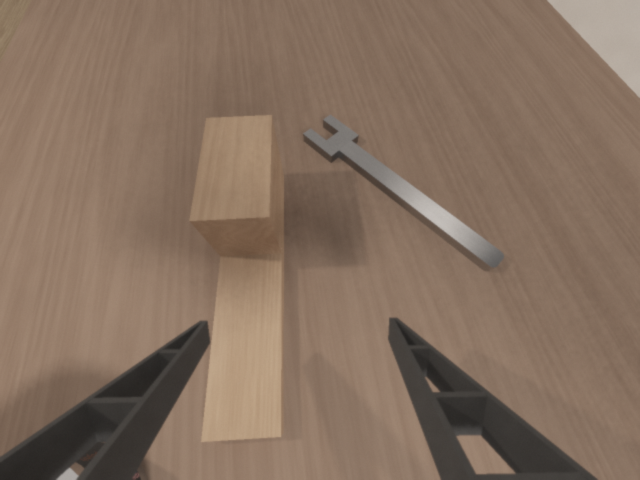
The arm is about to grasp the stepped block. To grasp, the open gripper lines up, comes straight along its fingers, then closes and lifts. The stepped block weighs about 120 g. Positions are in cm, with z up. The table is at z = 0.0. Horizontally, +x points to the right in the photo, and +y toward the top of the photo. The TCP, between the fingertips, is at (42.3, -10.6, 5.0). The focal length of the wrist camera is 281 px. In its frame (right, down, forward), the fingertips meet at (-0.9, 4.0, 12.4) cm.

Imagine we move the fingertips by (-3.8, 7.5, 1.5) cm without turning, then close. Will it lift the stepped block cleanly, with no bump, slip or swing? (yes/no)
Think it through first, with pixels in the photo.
Open fingertips: (148, 173) and (304, 170)
Their height above the table: 6.4 cm
Way in: clear.
Between the pads: nothing. They close 0.4 cm short of it.
Answer: no

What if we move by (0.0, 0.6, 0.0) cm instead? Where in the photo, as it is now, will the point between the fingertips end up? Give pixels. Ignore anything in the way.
(299, 317)

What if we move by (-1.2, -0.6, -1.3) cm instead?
(275, 348)

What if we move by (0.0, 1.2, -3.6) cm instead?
(304, 316)
